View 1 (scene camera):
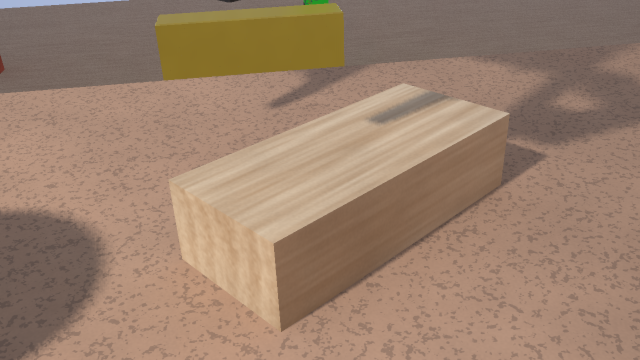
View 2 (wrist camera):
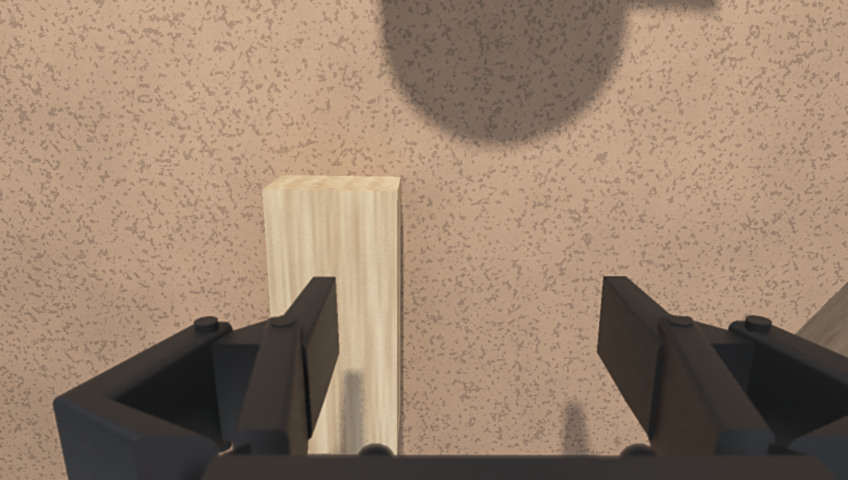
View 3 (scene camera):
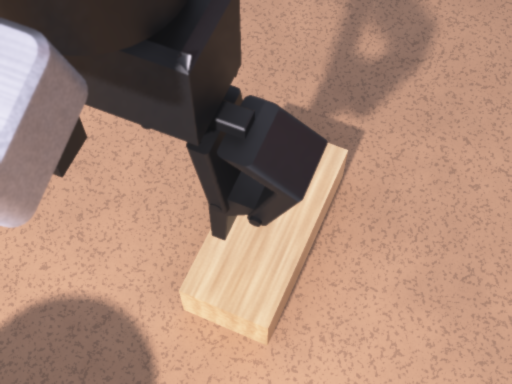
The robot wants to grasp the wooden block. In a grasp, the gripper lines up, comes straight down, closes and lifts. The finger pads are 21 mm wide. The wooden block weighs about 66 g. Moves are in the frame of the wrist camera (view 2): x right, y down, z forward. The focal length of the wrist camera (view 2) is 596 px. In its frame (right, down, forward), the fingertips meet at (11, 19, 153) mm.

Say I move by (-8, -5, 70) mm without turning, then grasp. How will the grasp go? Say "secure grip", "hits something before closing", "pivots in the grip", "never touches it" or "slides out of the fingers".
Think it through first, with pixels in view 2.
Open fingertips: (344, 279) and (523, 279)
Their height above the table: 4 mm
Way in: a finger hits the wooden block at (333, 271).
Answer: hits something before closing
